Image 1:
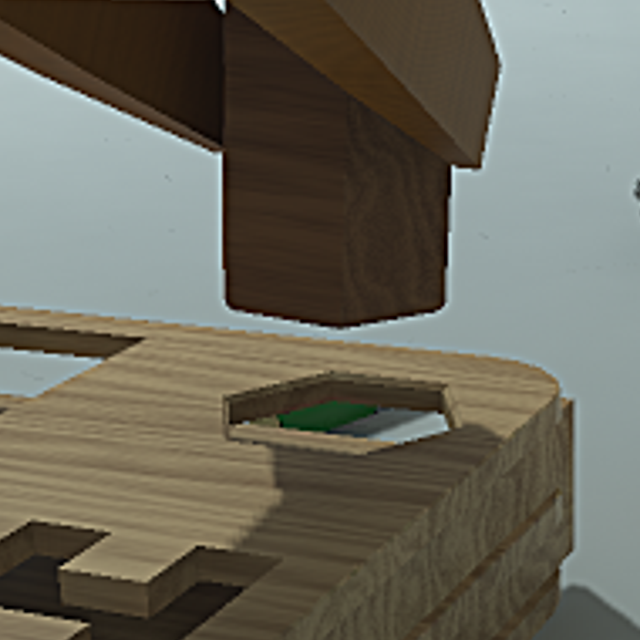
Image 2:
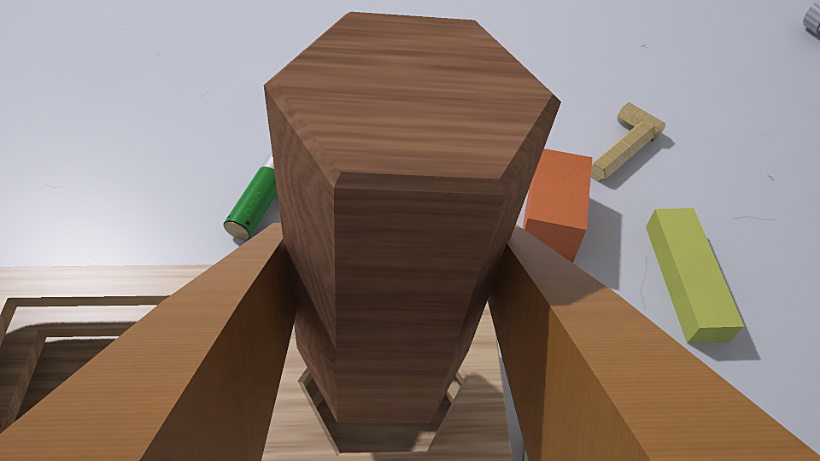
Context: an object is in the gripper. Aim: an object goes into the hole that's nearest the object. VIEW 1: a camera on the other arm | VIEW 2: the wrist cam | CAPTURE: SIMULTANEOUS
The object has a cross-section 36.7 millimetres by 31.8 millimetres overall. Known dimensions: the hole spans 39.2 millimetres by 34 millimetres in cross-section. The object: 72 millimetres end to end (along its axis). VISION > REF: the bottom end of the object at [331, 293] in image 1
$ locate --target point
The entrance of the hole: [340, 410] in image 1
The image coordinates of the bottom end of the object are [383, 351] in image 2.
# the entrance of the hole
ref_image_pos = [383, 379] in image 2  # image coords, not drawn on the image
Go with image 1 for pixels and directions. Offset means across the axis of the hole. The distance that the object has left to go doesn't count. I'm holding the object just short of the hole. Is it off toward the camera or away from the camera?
It's off toward the camera.
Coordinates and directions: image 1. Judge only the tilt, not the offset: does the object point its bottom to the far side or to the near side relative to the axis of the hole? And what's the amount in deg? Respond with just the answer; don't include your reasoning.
2° to the far side
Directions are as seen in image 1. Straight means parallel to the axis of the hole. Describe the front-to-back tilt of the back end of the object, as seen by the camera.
Leaning toward the camera
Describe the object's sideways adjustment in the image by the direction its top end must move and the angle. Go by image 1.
Left, 4°
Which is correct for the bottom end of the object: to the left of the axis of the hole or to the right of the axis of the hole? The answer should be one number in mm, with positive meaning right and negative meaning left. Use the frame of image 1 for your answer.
-0.6
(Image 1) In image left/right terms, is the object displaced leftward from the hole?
Yes
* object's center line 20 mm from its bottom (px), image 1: [334, 161]
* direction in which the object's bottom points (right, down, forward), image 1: [-0.05, 0.92, 0.39]
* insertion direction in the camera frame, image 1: [0.02, 0.93, 0.36]
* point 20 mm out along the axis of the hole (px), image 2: [381, 341]
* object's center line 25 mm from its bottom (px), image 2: [391, 290]
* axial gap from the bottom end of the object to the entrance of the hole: 19.0 mm
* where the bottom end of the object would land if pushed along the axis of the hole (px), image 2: [385, 387]
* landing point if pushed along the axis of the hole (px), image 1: [336, 415]
